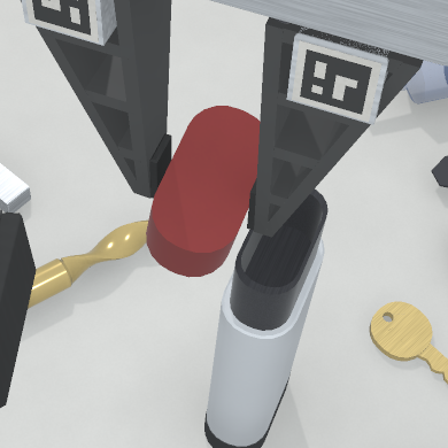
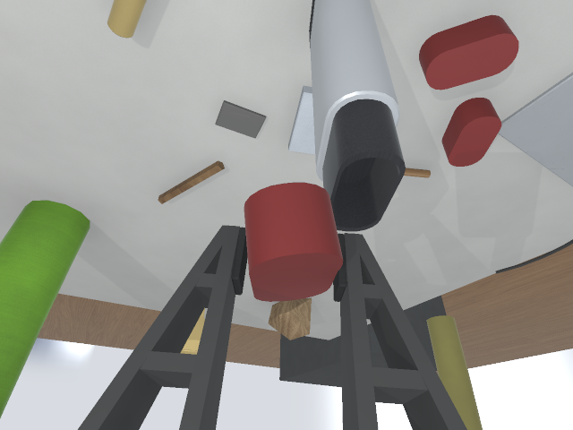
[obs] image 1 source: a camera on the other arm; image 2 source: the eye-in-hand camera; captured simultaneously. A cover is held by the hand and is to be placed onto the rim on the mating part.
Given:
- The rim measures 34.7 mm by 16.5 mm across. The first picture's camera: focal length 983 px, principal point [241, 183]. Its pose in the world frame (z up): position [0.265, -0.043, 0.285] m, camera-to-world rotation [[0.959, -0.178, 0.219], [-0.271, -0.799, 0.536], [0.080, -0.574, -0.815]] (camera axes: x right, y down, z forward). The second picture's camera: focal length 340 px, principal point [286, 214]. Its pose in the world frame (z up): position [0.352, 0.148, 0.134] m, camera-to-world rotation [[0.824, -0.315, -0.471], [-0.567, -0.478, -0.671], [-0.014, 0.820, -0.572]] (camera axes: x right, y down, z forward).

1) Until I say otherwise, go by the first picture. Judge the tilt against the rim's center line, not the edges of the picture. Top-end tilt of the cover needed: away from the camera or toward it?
The top end needs tilting 9° away from the camera.
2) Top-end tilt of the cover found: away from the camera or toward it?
The top end is tilted 9° toward the camera.
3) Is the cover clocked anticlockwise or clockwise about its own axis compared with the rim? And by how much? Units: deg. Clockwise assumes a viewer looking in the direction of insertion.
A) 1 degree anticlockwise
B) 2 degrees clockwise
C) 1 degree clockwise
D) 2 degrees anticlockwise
D
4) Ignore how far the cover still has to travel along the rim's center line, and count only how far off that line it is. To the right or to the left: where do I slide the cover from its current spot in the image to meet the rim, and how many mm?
To the right, 21 mm
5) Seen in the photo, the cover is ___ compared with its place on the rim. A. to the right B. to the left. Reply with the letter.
B
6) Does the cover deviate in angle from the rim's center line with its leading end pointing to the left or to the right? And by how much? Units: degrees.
6 degrees left
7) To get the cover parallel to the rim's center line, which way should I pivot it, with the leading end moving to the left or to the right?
right
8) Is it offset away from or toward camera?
Away
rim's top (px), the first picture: [282, 235]
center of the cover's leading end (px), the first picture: [203, 205]
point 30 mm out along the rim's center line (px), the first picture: [297, 165]
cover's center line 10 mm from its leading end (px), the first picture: [209, 188]
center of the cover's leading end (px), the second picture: [285, 221]
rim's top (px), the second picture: [361, 197]
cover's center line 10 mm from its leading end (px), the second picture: [290, 256]
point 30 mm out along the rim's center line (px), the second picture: [376, 305]
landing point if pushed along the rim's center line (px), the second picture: [286, 202]
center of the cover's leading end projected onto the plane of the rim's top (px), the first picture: [202, 219]
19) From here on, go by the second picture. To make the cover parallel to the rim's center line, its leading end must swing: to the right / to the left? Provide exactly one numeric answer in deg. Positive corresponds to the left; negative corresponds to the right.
-7
